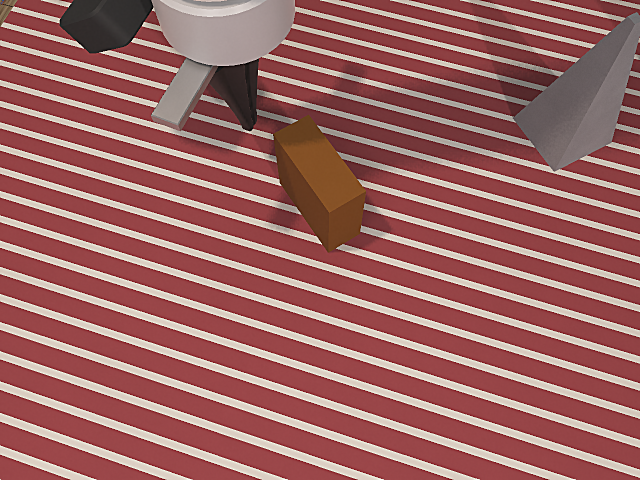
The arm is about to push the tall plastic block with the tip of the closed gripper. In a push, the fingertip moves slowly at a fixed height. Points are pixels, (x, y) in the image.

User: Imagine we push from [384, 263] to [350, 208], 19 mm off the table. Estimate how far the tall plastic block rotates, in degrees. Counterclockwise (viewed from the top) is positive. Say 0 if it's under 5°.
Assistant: 14
